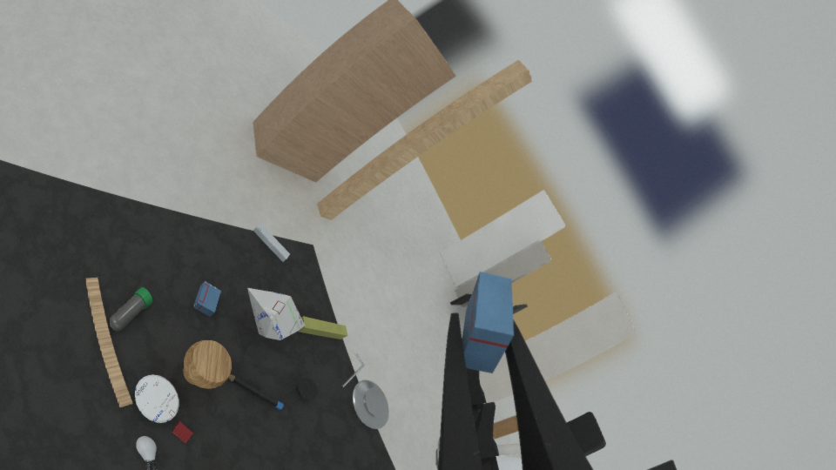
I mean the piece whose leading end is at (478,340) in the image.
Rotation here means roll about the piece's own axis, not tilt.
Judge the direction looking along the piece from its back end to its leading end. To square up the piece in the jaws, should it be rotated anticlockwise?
yes
